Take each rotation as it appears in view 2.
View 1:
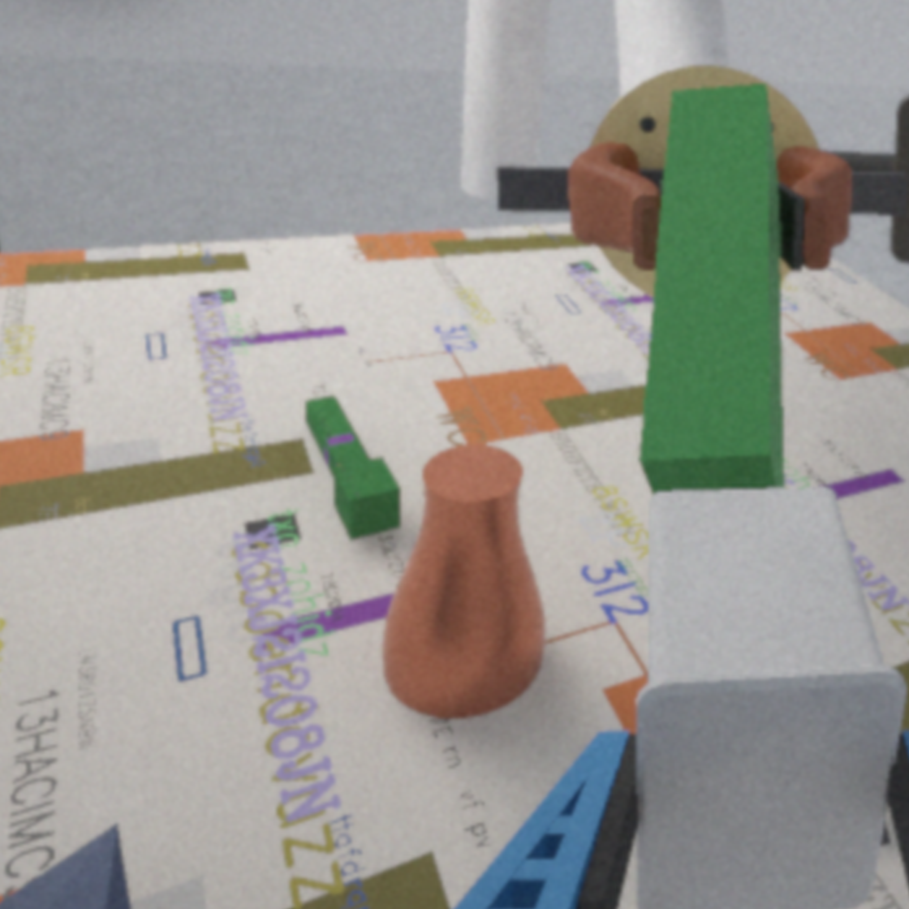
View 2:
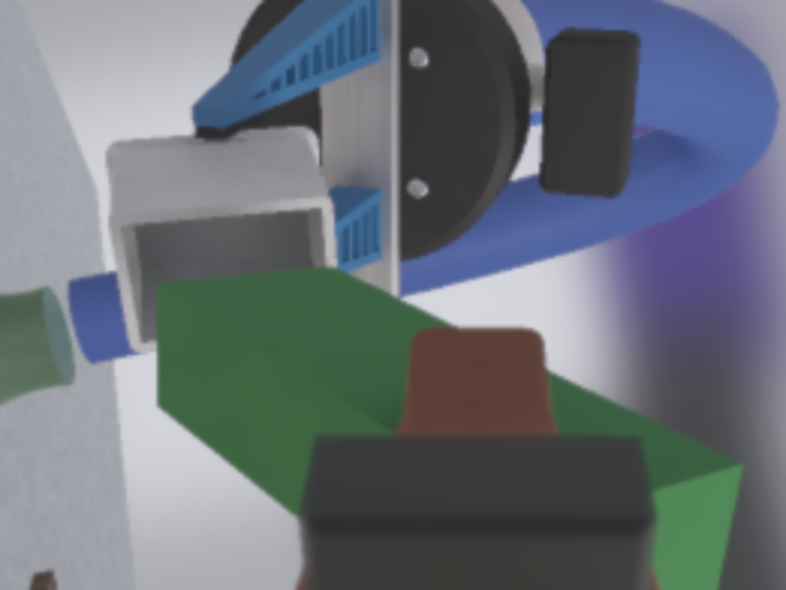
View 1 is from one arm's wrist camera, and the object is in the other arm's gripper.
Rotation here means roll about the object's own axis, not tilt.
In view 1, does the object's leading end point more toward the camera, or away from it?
toward
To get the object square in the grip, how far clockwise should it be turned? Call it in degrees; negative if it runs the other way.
-11
